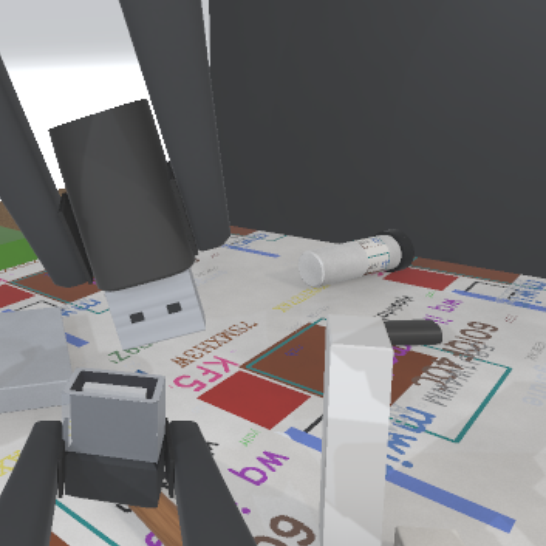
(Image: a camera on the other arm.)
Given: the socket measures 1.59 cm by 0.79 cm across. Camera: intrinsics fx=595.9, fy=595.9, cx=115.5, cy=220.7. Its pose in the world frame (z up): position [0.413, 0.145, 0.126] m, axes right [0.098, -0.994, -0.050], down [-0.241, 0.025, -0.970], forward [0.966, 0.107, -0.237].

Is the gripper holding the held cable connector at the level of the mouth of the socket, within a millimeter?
no
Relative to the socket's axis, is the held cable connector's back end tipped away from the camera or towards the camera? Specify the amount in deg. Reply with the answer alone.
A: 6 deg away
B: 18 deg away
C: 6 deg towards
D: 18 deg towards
A
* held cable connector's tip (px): (165, 333)
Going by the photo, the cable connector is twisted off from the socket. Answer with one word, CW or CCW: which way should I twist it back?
CW
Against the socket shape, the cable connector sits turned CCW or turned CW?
CCW
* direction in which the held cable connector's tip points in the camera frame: [0.30, 0.95, 0.13]
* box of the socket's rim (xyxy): [69, 370, 158, 399]
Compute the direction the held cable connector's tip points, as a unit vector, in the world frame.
[-0.07, -0.26, -0.96]
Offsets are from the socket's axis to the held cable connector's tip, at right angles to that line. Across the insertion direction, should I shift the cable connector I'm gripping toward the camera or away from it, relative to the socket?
I should shift it away from the camera.
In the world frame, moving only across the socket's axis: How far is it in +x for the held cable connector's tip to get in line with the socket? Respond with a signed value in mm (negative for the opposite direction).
+2
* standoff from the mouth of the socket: 12 mm
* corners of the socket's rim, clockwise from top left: (80, 370), (158, 378), (152, 399), (69, 390)
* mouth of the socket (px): (114, 384)
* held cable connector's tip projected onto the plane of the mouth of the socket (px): (164, 391)
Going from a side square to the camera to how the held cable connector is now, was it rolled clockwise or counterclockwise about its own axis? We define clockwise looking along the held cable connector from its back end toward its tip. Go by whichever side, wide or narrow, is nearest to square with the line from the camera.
clockwise
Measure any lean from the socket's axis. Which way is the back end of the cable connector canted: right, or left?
It's canted left.
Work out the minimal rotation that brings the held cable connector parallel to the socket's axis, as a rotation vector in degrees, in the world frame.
[17, -5, 0]
